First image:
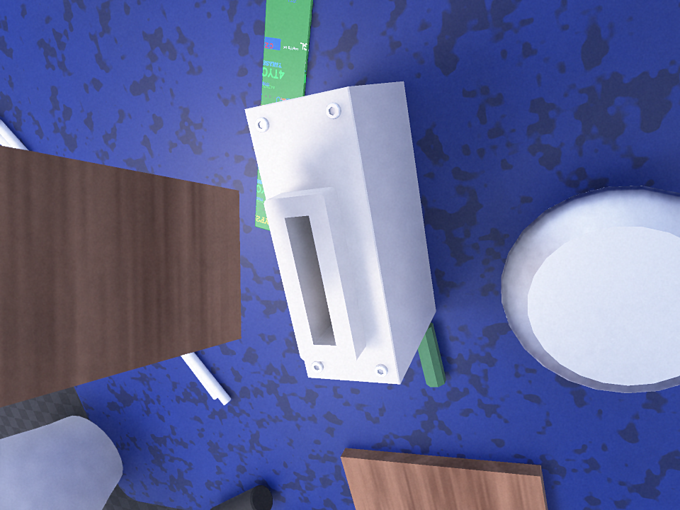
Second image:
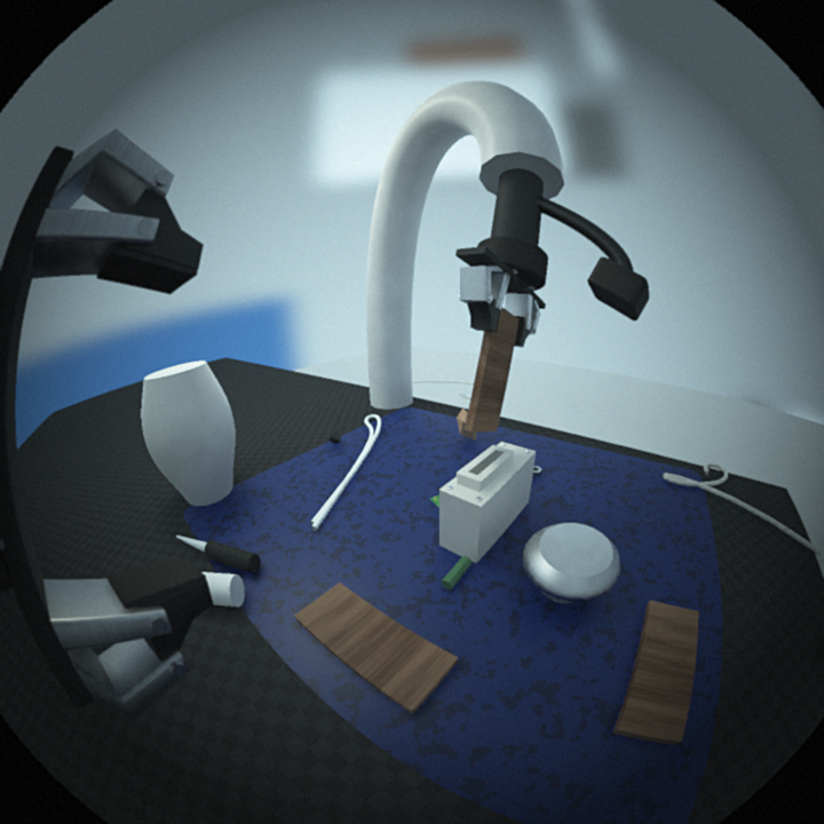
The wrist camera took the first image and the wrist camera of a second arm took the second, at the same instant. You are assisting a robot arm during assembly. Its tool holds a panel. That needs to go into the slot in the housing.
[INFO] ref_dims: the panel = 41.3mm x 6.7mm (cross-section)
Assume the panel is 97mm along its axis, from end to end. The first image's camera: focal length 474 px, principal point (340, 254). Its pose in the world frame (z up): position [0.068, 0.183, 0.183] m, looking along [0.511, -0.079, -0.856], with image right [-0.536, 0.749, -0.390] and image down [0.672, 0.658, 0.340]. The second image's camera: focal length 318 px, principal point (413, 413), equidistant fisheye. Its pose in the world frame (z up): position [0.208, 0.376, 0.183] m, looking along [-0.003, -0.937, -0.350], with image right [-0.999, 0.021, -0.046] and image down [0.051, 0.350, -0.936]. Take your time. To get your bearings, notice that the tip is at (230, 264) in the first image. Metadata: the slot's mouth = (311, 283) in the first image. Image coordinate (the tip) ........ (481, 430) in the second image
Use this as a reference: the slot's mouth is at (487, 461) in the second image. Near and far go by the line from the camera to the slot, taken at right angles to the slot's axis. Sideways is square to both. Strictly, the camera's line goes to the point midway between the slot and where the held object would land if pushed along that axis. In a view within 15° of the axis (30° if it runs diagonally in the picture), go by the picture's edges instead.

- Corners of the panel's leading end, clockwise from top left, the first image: (220, 192), (239, 190), (241, 338), (222, 336)
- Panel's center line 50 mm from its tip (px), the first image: (64, 272)
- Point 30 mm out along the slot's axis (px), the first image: (259, 329)
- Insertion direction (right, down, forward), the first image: [0.39, -0.34, 0.86]
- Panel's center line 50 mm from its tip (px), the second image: (494, 368)
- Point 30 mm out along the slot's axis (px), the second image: (489, 425)
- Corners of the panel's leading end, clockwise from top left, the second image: (463, 429), (489, 429), (496, 431), (471, 432)
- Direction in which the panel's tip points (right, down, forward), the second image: [-0.19, 0.97, 0.12]
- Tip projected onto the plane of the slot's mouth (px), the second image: (480, 449)
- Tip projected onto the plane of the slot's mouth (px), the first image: (262, 245)
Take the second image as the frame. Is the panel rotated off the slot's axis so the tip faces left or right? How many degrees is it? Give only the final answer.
Left, 10°
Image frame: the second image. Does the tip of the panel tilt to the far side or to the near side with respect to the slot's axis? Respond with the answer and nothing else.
Near side
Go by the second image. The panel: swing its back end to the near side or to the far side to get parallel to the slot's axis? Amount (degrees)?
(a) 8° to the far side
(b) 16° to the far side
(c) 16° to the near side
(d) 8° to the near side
c
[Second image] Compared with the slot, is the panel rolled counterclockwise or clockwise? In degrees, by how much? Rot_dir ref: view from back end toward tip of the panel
Clockwise, 2°
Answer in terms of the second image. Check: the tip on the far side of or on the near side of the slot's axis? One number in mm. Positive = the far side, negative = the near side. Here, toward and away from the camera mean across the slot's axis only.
+19
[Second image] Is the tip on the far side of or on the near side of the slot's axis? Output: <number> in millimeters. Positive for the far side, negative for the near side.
+19
